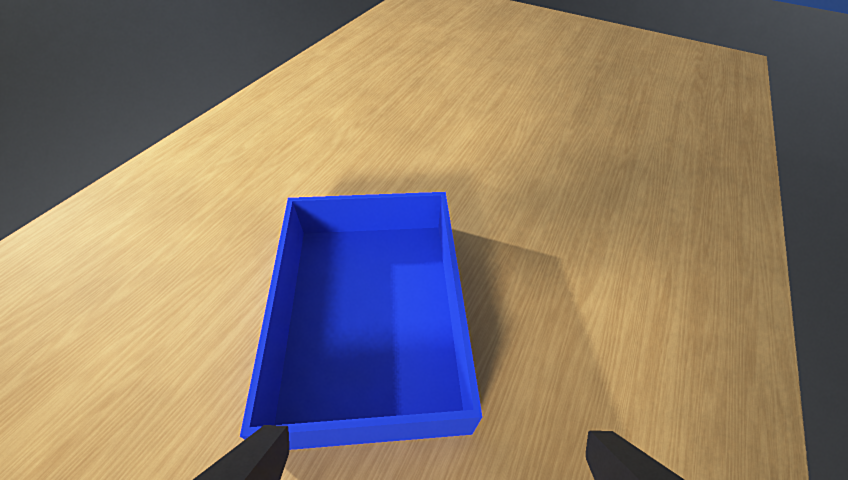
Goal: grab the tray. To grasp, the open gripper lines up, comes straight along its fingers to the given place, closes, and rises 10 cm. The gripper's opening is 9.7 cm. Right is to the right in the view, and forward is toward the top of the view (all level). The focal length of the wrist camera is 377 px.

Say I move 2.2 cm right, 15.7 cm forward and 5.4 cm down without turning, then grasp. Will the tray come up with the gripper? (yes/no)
no
